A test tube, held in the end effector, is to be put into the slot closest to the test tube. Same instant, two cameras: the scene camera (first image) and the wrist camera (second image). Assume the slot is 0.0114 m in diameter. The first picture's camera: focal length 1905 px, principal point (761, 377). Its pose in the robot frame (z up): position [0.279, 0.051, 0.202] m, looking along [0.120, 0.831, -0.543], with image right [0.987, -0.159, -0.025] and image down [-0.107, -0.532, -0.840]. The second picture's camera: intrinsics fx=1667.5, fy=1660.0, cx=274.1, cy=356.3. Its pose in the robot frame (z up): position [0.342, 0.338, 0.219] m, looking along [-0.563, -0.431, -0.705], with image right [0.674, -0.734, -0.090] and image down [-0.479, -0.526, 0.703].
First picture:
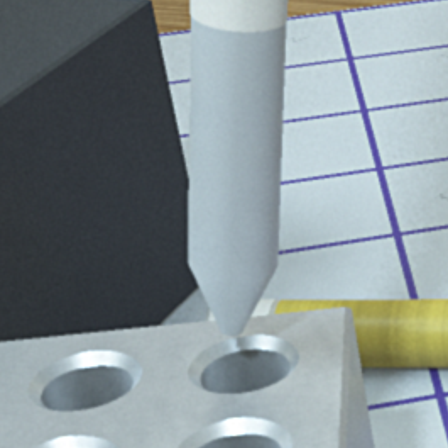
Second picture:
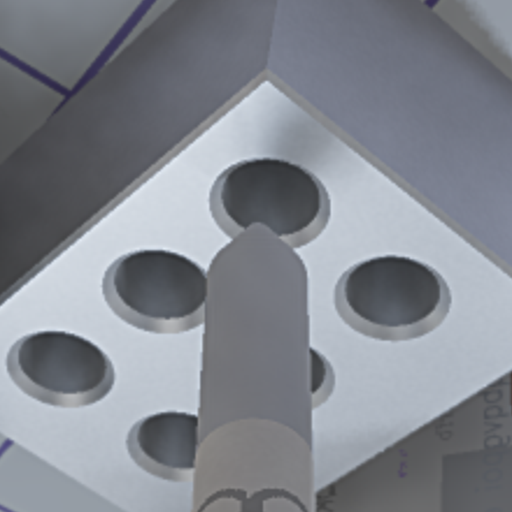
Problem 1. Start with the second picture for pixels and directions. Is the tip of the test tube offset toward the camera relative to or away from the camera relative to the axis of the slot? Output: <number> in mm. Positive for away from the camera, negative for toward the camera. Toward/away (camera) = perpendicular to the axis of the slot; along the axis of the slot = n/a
0
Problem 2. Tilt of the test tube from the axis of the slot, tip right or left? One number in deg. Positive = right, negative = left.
-4
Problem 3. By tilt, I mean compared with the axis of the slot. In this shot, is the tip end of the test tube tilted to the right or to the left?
It's tilted to the left.
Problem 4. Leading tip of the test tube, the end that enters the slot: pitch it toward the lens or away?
Toward the lens
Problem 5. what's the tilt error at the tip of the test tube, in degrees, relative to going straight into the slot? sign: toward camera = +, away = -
-10°
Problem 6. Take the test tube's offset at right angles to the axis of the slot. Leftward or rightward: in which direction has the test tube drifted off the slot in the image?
Leftward
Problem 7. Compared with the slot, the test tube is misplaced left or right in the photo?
Left
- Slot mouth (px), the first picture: (243, 364)
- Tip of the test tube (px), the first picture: (231, 331)
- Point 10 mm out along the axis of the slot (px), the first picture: (230, 296)
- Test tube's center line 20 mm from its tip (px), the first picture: (235, 186)
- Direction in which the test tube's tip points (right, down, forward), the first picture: [-0.15, 0.87, 0.47]
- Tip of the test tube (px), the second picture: (257, 233)
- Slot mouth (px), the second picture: (269, 205)
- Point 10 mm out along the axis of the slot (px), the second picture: (261, 263)
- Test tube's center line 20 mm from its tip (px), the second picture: (256, 333)
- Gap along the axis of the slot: 5 mm
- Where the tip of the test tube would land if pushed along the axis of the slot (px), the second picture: (261, 206)
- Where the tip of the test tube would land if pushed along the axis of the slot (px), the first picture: (238, 362)
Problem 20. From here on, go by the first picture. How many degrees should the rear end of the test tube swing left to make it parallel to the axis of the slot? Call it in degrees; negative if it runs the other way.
11
